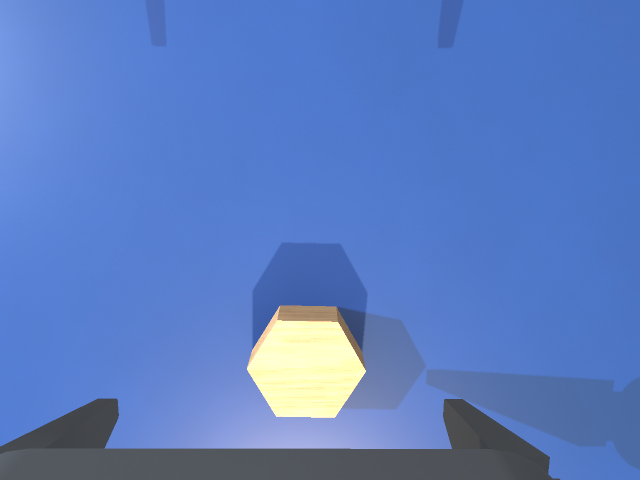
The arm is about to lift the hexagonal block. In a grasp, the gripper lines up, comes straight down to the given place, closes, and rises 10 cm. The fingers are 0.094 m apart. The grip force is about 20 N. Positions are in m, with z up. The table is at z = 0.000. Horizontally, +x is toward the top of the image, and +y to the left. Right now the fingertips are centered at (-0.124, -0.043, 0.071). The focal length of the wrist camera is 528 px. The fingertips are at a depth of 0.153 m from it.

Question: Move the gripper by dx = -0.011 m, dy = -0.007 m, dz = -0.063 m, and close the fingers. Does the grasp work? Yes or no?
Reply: Yes

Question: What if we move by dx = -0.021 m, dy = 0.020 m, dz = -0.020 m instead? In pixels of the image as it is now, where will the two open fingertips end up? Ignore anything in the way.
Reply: (84, 433) and (365, 434)

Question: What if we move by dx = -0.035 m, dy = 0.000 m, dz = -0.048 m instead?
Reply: (170, 424) and (410, 425)
